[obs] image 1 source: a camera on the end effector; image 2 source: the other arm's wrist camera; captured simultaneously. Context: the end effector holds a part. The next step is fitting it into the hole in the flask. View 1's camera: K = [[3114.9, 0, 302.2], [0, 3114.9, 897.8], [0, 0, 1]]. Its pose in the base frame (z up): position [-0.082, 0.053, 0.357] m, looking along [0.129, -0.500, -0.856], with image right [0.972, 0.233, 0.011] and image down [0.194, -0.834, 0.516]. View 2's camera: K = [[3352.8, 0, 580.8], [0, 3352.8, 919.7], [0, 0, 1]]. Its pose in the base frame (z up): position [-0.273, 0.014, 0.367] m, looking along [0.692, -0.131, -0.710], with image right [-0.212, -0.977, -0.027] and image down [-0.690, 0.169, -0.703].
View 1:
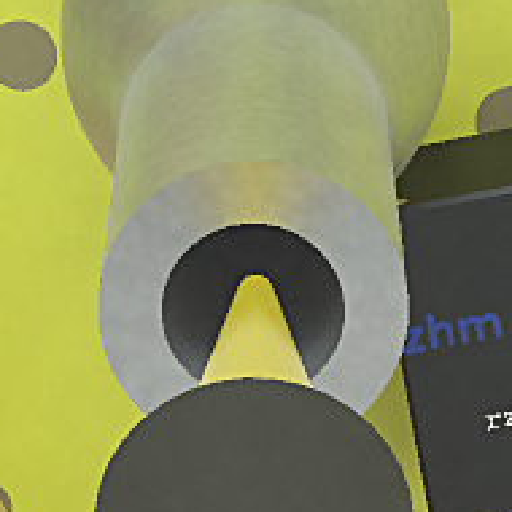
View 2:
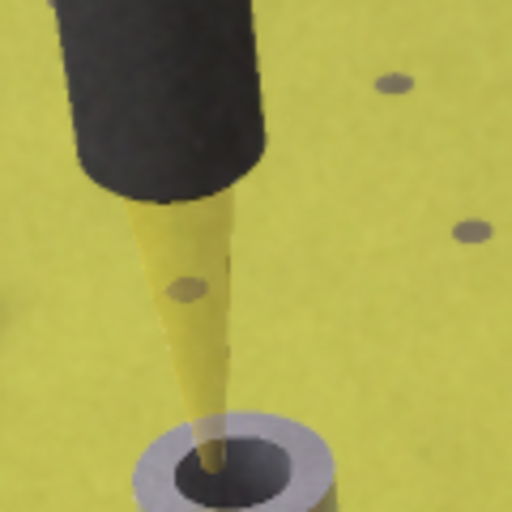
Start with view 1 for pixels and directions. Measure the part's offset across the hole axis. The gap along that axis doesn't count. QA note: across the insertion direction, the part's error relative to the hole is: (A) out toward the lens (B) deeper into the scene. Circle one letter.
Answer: A
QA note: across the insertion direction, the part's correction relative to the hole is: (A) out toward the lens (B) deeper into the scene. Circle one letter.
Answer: B
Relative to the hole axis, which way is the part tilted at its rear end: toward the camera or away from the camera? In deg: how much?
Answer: 0 deg
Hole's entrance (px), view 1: (253, 312)
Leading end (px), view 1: (255, 291)
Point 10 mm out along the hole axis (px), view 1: (252, 389)
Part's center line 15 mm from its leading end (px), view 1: (254, 410)
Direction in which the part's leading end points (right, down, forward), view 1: [-0.01, -0.52, 0.86]
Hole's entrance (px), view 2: (233, 472)
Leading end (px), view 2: (213, 466)
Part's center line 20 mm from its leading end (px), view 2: (184, 240)
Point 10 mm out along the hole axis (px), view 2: (220, 363)
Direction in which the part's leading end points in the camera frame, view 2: [0.03, 0.70, 0.71]
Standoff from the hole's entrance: 1.0 mm
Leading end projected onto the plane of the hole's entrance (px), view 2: (215, 477)
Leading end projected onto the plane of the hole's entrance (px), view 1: (255, 284)
